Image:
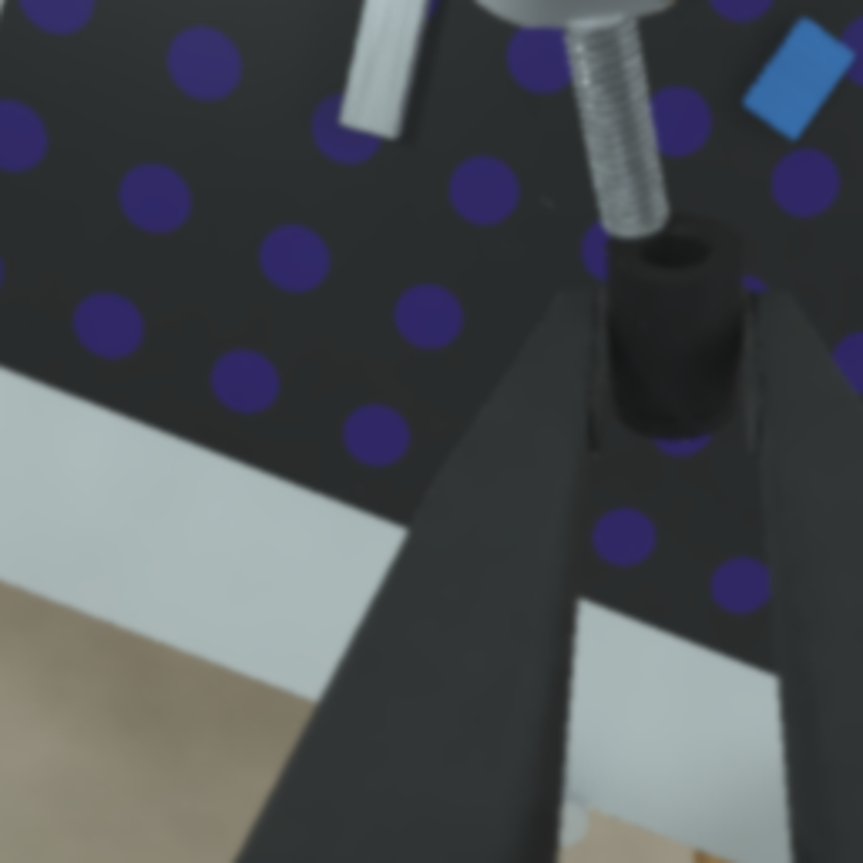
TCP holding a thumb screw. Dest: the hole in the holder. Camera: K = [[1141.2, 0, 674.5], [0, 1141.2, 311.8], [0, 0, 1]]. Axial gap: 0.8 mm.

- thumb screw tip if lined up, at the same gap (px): (674,241)
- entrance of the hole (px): (674,246)
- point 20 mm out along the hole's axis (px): (674,119)
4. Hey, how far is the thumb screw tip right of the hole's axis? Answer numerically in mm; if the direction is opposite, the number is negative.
-5.8
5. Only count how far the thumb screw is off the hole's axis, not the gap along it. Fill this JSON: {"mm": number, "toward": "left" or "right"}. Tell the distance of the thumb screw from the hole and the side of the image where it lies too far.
{"mm": 5.8, "toward": "left"}
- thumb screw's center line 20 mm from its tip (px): (613,99)
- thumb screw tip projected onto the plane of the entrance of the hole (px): (635,226)
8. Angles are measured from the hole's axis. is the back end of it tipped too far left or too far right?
left
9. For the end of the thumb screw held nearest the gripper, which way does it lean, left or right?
left
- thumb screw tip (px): (635,221)
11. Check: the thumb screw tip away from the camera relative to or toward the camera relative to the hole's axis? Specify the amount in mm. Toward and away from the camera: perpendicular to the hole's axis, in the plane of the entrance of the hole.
6.0 mm away
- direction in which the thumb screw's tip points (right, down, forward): [0.14, 0.81, 0.56]
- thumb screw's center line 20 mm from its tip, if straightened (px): (633,96)
